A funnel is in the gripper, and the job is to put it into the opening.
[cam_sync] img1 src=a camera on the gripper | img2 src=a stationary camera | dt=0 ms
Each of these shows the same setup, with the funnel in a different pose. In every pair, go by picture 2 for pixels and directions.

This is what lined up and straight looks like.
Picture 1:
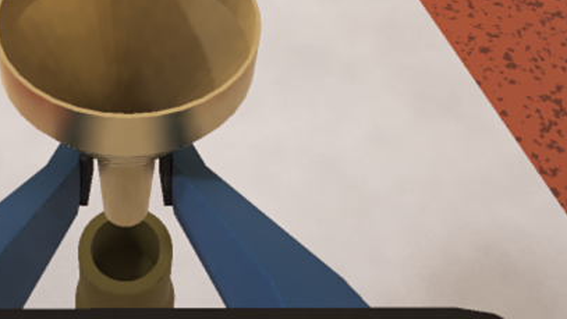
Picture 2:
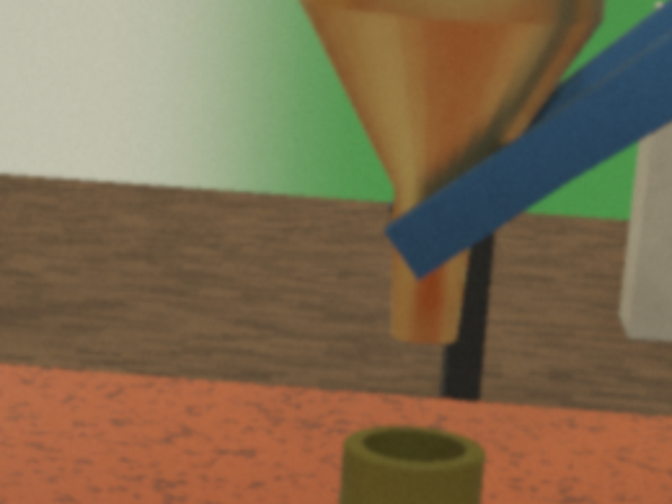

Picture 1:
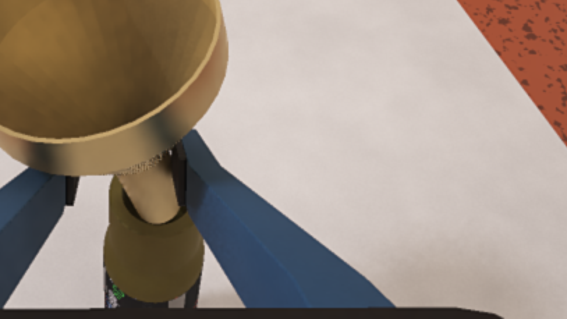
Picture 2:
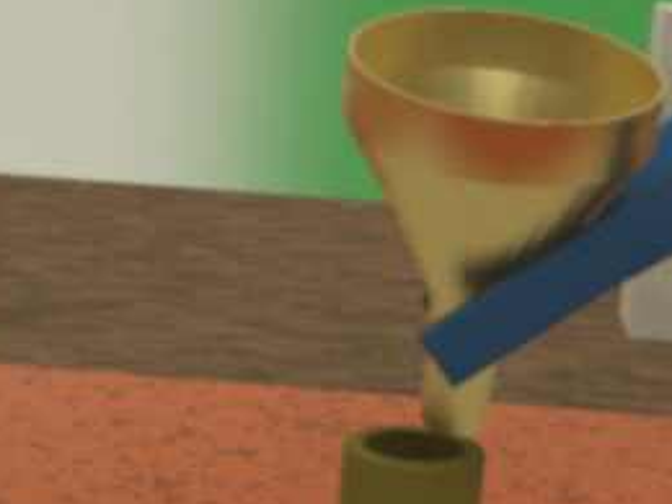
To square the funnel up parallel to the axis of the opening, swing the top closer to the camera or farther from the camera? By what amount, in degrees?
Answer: 14° farther
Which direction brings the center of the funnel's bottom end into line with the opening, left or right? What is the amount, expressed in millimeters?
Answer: 6.2 mm left
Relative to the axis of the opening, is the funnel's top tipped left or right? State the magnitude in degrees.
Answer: 3° right
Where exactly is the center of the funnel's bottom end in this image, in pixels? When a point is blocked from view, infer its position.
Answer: (452, 419)
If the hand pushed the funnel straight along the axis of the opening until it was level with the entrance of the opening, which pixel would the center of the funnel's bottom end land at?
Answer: (449, 448)
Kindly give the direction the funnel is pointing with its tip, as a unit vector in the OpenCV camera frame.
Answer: [-0.10, 0.84, 0.54]
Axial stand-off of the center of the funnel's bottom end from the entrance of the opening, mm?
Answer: 5.3 mm

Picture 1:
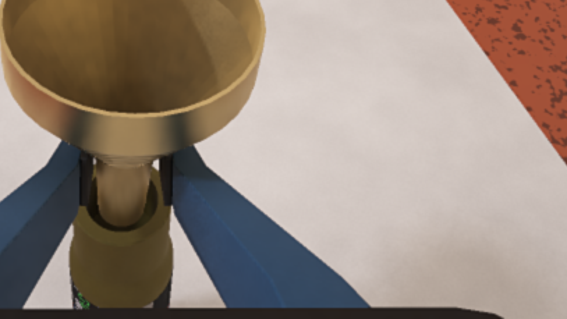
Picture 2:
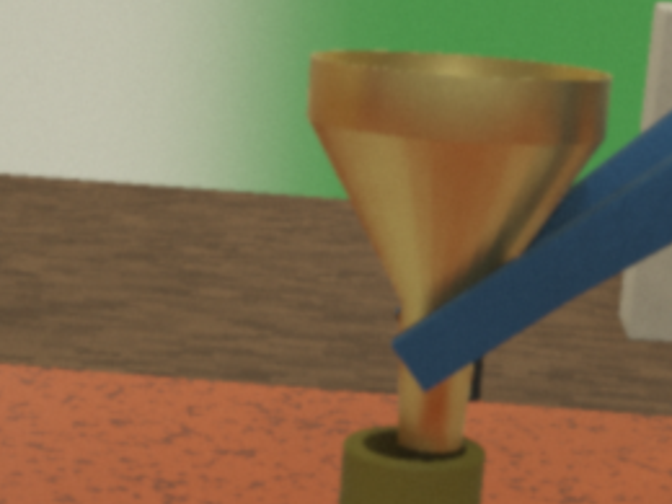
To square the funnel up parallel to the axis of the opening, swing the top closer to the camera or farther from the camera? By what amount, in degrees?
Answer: 2° closer
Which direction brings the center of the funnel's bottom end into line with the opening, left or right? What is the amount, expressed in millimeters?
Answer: 2.6 mm left
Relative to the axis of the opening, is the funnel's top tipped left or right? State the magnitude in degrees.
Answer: 0°
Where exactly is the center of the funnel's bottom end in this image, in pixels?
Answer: (429, 443)
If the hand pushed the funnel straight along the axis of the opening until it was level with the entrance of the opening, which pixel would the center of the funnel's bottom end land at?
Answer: (429, 446)
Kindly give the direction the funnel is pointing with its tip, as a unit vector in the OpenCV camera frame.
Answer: [-0.06, 0.96, 0.29]
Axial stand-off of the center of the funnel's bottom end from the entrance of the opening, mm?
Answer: 0.7 mm

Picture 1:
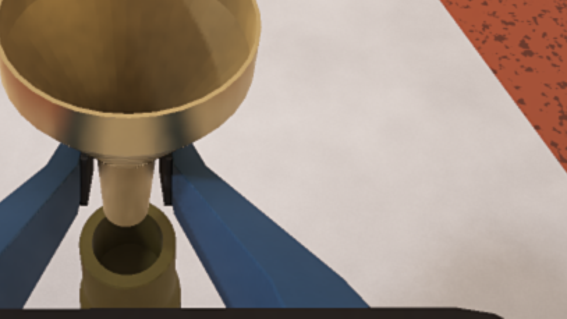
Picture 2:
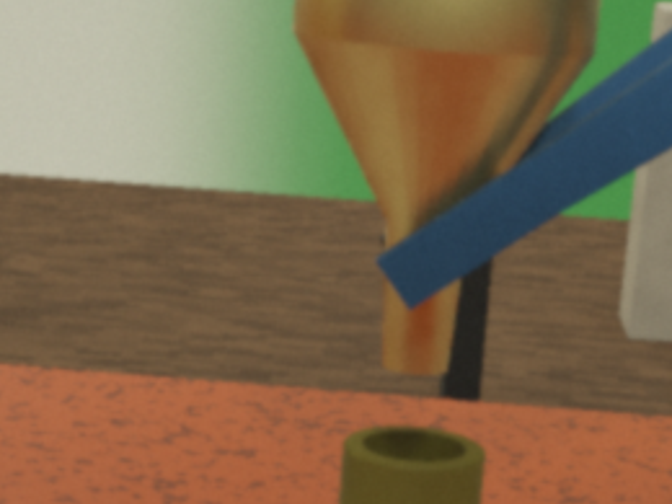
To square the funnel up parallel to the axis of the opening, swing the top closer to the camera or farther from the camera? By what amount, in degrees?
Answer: 2° closer
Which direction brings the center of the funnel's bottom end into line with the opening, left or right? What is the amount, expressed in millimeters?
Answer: 1.1 mm right
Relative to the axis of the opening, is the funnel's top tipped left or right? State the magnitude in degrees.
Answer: 0°
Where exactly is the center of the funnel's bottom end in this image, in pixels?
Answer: (414, 367)
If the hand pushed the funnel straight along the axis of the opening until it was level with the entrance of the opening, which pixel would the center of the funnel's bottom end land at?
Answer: (408, 445)
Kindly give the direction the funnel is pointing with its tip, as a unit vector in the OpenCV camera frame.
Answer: [-0.07, 0.96, 0.29]
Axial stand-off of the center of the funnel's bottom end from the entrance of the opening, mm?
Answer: 14.2 mm

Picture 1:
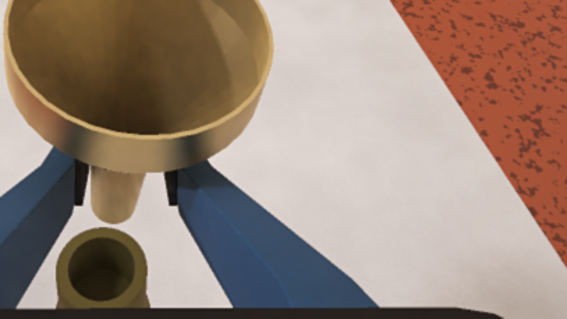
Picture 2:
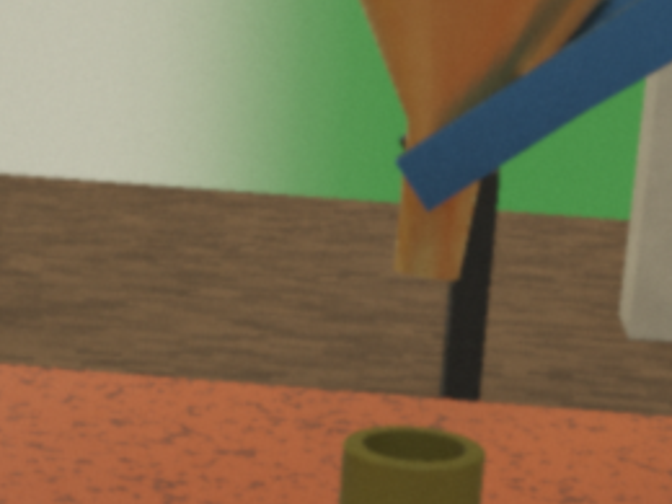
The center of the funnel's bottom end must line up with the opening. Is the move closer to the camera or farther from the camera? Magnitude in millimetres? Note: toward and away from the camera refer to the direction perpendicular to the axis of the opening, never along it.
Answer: 3.4 mm closer
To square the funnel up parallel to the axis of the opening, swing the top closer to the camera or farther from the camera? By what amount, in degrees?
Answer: 5° closer
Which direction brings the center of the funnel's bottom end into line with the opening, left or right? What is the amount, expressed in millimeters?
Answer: 0.5 mm right
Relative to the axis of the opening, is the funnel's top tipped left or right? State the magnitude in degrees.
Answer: 4° right
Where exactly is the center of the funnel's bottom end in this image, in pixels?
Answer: (425, 273)
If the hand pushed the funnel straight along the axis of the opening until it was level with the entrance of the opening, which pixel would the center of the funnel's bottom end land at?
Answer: (411, 439)
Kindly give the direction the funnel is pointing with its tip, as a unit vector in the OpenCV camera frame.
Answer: [-0.14, 0.96, 0.24]
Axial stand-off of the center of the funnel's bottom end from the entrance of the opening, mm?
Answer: 30.0 mm
